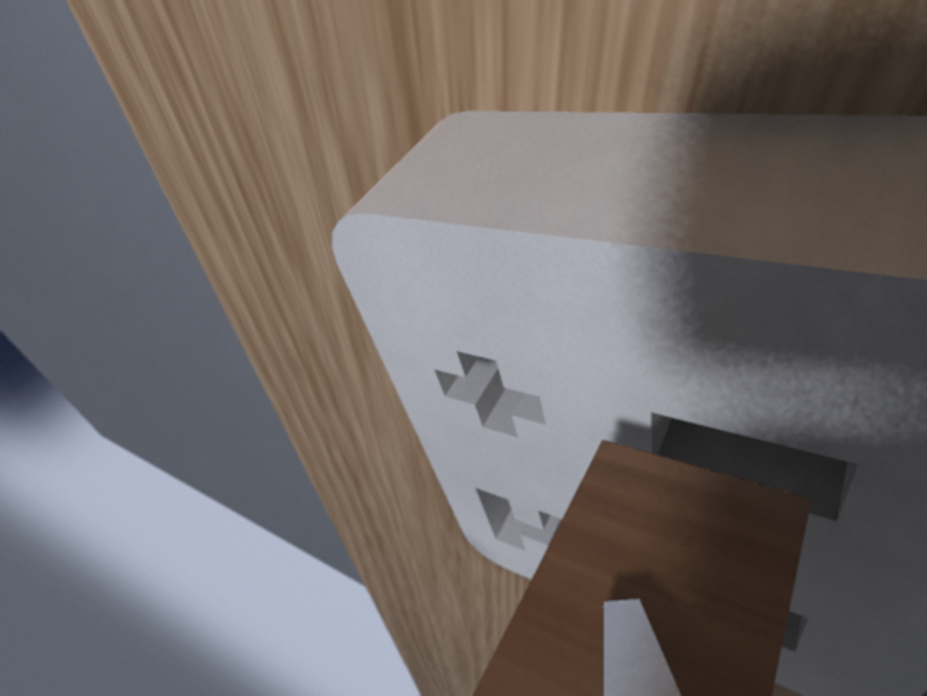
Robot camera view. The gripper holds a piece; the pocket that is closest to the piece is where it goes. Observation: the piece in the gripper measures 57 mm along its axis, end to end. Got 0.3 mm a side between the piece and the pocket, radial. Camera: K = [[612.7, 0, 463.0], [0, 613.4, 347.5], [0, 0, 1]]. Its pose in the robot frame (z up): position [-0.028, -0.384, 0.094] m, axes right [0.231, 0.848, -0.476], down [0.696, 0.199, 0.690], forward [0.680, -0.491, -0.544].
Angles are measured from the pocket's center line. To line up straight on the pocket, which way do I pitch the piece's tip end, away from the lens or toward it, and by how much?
Toward the lens, 5°
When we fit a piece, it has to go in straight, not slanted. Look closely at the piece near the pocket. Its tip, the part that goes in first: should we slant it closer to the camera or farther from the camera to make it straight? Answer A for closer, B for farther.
A
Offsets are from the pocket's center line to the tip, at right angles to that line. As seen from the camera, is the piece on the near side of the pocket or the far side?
near
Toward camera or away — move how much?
3.7 mm away from the camera.
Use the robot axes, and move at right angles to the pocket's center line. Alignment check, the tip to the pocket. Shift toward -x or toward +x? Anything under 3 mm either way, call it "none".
+x
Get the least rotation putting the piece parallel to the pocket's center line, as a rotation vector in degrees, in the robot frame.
[0, 5, 0]
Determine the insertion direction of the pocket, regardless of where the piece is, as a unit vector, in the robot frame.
[0.00, 0.00, -1.00]
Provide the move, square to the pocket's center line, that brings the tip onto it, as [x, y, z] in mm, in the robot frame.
[4.1, 4.4, 0.0]
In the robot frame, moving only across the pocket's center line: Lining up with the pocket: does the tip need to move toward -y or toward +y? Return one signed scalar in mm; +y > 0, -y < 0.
4.4
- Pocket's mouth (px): (742, 465)
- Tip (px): (697, 495)
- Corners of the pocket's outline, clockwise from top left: (650, 412), (858, 464), (837, 521), (652, 467)
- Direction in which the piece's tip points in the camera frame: [0.50, -0.62, 0.60]
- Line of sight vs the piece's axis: 54 degrees
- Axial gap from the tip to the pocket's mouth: 10.0 mm
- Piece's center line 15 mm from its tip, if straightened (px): (666, 587)
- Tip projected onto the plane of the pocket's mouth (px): (714, 442)
